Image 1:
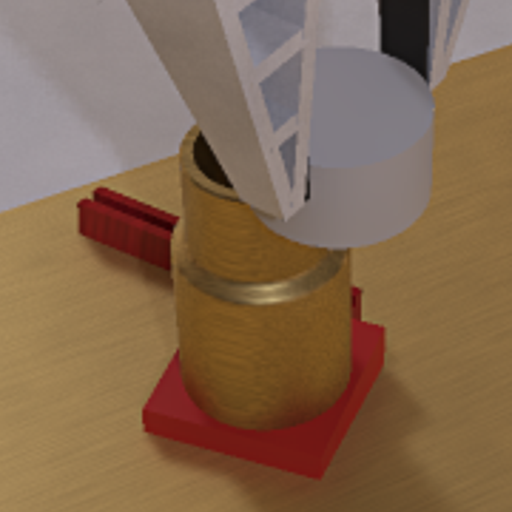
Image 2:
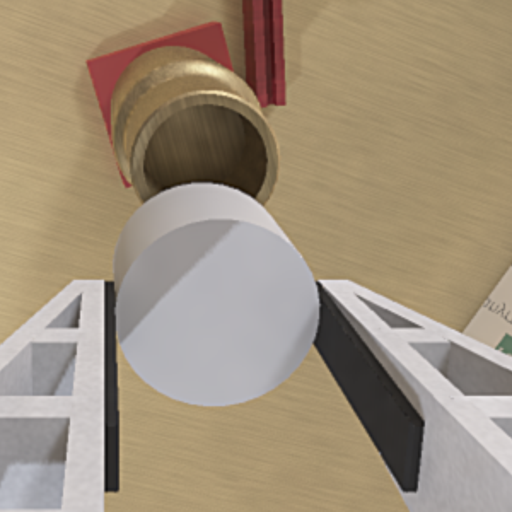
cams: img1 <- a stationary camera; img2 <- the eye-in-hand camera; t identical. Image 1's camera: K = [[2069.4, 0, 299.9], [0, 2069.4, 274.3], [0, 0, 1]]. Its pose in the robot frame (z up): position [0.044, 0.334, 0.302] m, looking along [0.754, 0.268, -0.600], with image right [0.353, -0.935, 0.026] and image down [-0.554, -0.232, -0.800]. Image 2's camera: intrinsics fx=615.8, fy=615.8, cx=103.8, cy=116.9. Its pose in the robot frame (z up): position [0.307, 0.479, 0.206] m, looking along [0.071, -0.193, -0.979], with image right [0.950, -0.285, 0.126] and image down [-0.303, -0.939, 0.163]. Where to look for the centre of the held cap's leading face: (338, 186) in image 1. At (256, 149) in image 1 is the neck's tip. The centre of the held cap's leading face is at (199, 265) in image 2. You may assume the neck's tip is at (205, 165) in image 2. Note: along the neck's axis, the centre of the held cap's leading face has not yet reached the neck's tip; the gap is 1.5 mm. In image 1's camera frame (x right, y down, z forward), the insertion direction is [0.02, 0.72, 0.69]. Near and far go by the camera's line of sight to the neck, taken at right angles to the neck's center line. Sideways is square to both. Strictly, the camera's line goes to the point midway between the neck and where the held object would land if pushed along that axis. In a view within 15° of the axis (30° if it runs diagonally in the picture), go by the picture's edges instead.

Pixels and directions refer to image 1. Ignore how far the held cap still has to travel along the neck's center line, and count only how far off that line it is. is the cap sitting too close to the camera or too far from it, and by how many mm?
too close to the camera, 12.3 mm

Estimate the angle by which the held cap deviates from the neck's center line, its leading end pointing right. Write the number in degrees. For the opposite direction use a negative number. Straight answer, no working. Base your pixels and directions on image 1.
0
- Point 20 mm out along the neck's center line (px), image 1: (251, 59)
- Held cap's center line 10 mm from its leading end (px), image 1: (338, 142)
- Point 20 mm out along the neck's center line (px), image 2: (227, 202)
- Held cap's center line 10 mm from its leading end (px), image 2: (208, 291)
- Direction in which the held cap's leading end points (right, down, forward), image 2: [-0.01, -0.20, 0.98]
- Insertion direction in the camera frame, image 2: [0.00, -0.20, 0.98]
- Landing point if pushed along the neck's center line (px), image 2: (197, 262)
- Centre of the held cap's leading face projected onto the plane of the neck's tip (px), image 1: (338, 193)

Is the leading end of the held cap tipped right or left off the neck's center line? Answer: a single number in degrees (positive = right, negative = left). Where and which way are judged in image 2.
0
